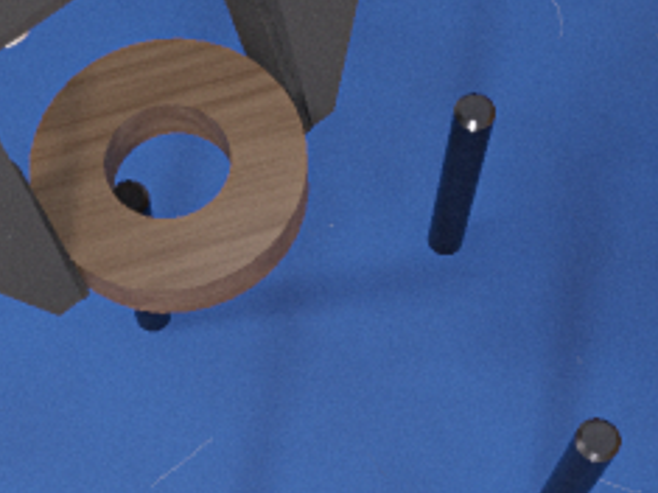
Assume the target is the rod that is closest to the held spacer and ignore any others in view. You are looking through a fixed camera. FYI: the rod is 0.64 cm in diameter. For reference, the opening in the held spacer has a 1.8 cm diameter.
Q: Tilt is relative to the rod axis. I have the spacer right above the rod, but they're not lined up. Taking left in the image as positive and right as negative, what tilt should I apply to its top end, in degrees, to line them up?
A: -3°

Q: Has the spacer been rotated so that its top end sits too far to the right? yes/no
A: no

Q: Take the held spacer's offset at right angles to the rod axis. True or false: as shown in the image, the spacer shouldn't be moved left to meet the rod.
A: False

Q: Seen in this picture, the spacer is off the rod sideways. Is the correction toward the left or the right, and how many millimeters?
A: Toward the left, 7.0 mm
